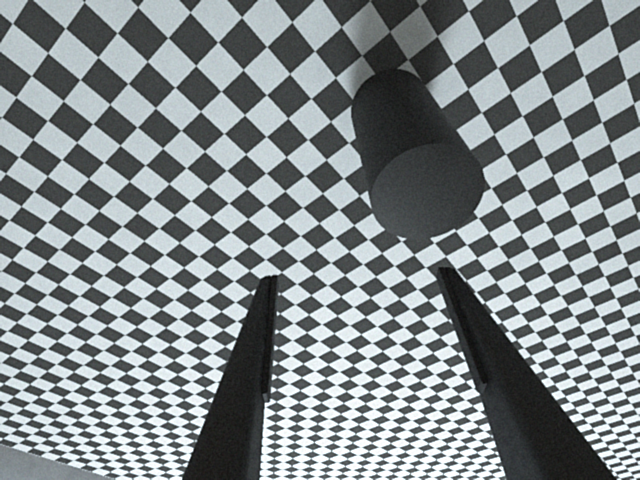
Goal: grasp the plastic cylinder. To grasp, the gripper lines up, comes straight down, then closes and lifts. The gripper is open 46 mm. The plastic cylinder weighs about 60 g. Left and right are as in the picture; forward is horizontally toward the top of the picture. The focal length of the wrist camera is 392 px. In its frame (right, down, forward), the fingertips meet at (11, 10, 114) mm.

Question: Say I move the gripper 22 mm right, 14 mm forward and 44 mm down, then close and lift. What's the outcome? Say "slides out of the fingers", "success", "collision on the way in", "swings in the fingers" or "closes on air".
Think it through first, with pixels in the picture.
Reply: Open fingertips: (344, 162) and (474, 156)
Their height above the table: 47 mm
Way in: clear.
The fingers overlap it by 23 mm from their tips.
Width at the pads: 34 mm
Once gripped, the pads press on it head-on.
Weight: about 60 g
Center of mass: (405, 145), 1 mm horizontally from the middle of where it's gripped
The pads can hold that.
Answer: success

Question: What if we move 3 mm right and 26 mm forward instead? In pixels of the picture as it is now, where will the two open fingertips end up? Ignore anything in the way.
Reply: (283, 205) and (468, 196)

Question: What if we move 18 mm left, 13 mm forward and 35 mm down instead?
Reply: (227, 179) and (363, 173)

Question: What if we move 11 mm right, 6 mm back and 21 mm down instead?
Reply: (314, 248) and (449, 241)

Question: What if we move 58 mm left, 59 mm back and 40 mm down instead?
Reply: (166, 309) and (265, 305)

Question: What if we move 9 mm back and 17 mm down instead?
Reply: (282, 262) and (419, 255)

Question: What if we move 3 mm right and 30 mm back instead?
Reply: (294, 341) and (429, 334)

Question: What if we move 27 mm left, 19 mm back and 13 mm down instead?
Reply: (207, 292) and (339, 285)
